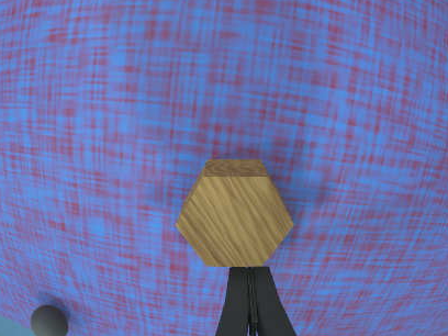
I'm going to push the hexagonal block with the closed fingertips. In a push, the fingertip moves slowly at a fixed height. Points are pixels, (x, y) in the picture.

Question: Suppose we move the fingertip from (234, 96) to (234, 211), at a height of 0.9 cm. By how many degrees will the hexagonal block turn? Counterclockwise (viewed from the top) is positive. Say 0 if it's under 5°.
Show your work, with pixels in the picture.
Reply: In the picture, it goes mostly down.
The center of mass is at (234, 212).
The push's line passes through the center of mass.
Pushing down, through the center of mass, slides it with almost no turn.
Answer: 0
